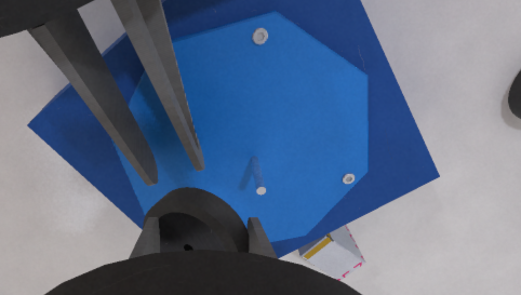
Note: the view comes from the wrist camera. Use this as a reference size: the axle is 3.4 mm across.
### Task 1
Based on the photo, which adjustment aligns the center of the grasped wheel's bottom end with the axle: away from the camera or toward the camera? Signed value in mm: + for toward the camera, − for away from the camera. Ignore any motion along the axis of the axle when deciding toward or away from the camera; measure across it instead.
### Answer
8.0

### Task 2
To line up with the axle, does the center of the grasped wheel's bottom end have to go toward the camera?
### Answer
Yes

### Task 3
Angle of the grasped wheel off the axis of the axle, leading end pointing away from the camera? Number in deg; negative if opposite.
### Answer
5

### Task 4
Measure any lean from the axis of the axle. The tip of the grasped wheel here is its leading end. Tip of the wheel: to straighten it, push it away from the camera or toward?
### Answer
Toward
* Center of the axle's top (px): (261, 190)
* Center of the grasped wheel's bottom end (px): (202, 232)
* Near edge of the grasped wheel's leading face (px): (197, 186)
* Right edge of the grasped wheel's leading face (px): (251, 242)
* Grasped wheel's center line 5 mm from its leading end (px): (195, 240)
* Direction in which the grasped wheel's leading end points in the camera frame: [0.47, -0.49, 0.73]
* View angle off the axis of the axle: 34°
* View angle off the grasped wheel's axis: 46°
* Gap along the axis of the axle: 10.5 mm
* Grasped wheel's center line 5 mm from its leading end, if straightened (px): (202, 242)
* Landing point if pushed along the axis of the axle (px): (202, 214)
